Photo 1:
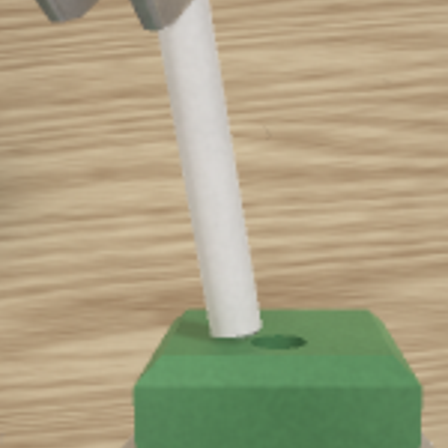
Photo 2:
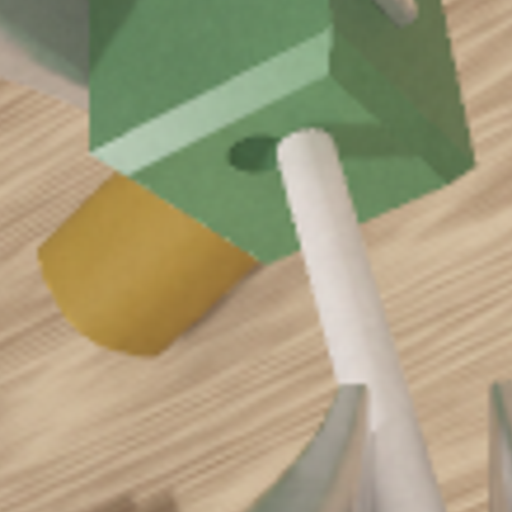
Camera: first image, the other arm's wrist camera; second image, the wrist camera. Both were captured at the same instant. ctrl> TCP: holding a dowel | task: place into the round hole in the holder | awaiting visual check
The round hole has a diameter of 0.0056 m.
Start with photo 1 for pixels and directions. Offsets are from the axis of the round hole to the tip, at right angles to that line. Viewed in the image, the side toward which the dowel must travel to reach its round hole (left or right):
Right
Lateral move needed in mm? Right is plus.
4.1 mm
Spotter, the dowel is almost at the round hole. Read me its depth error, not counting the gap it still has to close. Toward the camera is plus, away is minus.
-1.1 mm
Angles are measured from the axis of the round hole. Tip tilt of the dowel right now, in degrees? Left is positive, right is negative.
-9°
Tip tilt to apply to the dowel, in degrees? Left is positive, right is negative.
+9°
